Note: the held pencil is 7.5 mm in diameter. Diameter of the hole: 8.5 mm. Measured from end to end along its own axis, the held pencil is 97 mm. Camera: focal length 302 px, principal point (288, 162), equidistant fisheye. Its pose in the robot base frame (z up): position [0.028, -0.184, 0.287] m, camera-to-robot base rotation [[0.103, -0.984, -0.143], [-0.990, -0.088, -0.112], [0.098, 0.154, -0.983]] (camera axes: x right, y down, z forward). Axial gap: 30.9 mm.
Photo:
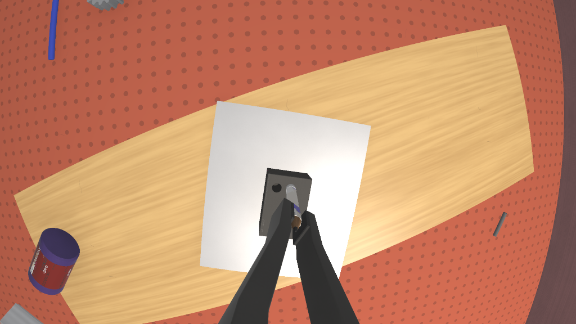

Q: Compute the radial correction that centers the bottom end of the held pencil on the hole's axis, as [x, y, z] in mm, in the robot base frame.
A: [-7.7, 8.1, 0.0]
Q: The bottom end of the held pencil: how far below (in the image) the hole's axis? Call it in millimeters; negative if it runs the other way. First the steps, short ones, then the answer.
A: Leading end at (290, 188), hole at (276, 187)
Gap along the axis ≈ 30.9 mm
Pushed straight in, it lands at (286, 180)
Its miss has a component of 7.6 px up in the image
Scale that way ≈ 1.12 px/mm
Offset = 7.6 / 1.12 = 6.8 mm
Answer: -6.8
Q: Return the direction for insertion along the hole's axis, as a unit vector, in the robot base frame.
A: [0.00, 0.00, -1.00]
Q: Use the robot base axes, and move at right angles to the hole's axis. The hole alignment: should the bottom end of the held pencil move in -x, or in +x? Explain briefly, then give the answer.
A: Move right ≈ -8.9 mm, along [0.10, -0.99, 0.00]
Move down in the image ≈ 6.8 mm, along [-0.99, -0.10, 0.00]
x: -8.9 × 0.1 + 6.8 × -0.99 = -7.6 mm
Answer: -x
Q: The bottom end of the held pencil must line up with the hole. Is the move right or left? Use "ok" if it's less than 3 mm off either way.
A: left
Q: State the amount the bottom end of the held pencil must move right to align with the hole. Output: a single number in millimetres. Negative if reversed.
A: -8.9
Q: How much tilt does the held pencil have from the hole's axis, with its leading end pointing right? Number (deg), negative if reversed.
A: 5
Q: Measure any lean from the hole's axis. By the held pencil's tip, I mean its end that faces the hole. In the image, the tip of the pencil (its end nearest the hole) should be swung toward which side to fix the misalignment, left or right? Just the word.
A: left
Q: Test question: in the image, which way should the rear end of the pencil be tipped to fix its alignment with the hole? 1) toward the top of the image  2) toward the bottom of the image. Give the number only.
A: 2
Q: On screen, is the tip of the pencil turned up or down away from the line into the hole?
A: down
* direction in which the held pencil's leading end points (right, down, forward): [-0.01, -0.12, 0.99]
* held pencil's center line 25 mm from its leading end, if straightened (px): (294, 197)
